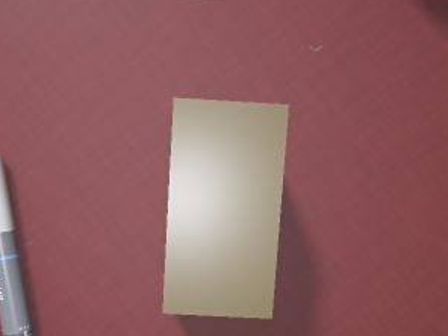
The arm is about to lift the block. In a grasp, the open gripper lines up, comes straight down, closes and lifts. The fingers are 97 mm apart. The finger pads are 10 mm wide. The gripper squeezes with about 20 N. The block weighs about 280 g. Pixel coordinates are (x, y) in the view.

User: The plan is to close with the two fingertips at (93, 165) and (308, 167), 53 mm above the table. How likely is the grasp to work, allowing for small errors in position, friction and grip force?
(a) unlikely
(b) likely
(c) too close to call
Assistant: b
